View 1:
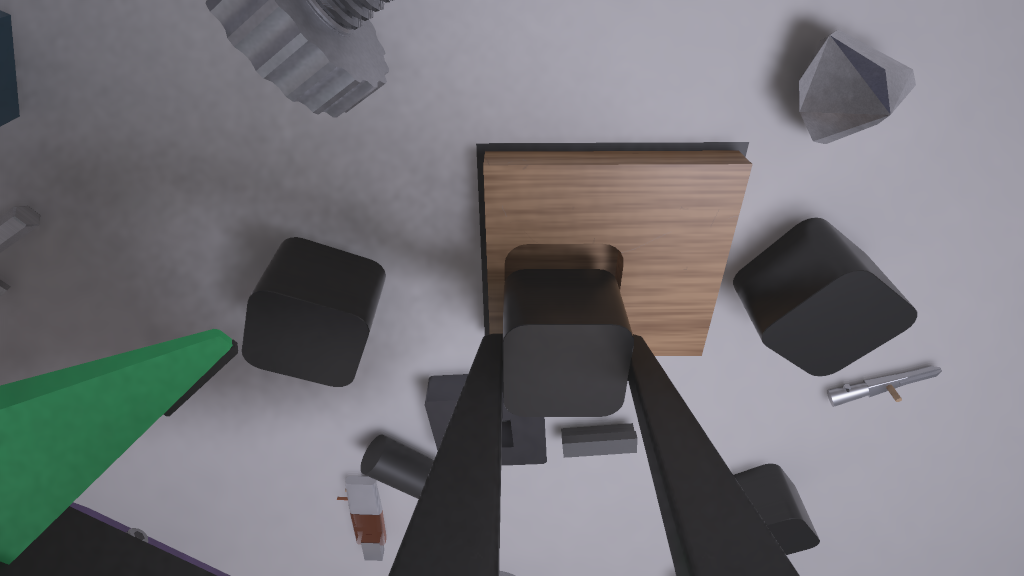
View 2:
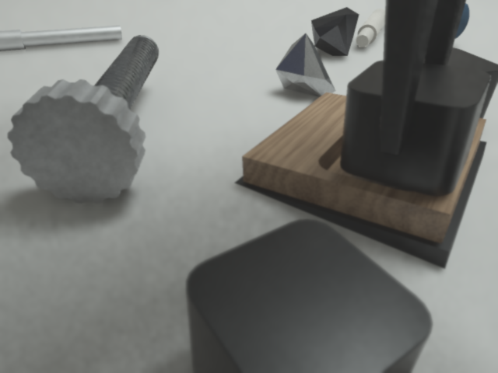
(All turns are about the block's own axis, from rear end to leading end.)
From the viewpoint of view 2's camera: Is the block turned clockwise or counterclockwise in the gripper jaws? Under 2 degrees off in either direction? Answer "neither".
neither
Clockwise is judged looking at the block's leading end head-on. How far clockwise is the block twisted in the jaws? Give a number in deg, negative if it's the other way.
0.0
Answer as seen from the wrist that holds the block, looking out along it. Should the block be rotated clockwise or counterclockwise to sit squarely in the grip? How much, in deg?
0.0 degrees
